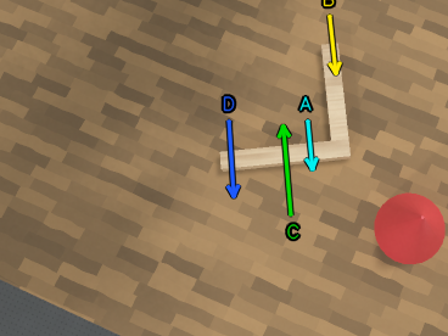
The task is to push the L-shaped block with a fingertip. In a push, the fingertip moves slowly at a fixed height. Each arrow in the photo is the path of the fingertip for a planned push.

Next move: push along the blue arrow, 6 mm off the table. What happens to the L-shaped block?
It slides, and turns counterclockwise by about 25° (seen from above).
